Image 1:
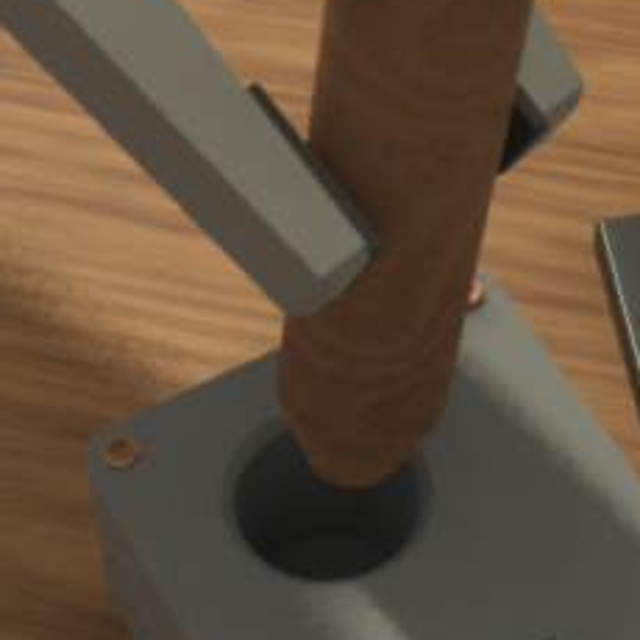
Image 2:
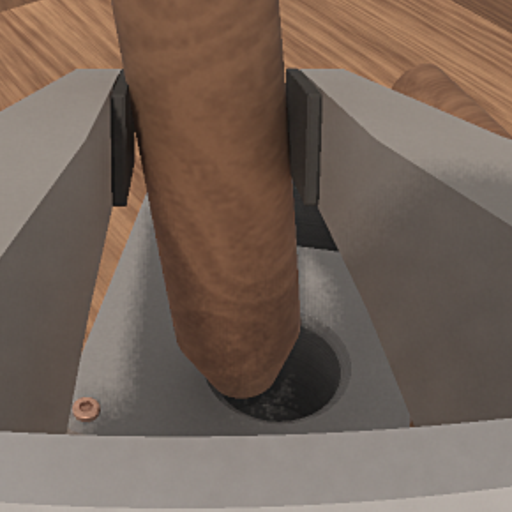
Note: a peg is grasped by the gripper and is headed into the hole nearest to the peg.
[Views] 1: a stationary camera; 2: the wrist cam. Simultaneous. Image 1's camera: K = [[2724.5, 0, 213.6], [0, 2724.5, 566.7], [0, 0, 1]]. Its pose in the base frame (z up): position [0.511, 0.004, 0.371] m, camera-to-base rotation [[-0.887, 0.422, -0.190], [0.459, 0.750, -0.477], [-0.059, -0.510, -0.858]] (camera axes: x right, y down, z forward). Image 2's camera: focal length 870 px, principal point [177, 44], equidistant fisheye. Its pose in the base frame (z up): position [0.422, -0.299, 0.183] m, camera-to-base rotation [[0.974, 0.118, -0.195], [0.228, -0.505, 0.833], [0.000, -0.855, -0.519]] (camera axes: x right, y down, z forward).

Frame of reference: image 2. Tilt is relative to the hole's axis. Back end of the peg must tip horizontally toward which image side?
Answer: Right
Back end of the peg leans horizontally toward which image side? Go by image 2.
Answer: Left
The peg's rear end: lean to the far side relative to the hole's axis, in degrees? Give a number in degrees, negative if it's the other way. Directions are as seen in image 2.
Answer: 1
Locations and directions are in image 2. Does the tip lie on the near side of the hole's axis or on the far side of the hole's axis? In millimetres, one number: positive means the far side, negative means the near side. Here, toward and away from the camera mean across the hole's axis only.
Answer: -3.9
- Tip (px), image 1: [351, 449]
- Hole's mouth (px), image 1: [326, 493]
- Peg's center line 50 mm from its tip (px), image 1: [390, 221]
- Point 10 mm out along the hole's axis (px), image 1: [324, 456]
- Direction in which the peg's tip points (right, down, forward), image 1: [-0.06, 0.56, 0.83]
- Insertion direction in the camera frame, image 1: [0.06, 0.51, 0.86]
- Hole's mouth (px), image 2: [277, 363]
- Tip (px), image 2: [243, 371]
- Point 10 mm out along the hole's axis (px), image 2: [281, 333]
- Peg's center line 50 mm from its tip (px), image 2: [219, 185]
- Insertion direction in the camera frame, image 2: [0.00, 0.86, 0.52]
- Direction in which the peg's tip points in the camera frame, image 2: [0.13, 0.86, 0.49]
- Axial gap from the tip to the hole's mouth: 1.1 mm
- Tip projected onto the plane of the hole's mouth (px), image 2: [243, 374]
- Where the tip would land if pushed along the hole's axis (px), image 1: [351, 453]
